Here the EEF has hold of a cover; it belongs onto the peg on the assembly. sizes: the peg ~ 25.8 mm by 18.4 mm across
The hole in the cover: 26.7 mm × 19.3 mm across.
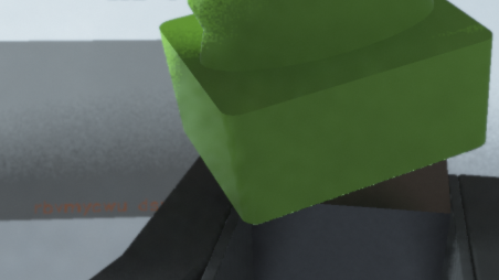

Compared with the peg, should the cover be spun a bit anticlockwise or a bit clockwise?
clockwise

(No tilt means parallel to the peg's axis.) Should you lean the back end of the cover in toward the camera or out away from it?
away

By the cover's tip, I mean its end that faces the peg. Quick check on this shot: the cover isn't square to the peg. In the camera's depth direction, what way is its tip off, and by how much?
Away from the camera, 5°

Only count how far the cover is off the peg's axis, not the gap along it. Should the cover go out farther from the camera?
Yes

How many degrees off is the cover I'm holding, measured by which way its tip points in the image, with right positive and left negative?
6°

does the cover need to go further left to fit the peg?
no

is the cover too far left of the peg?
yes
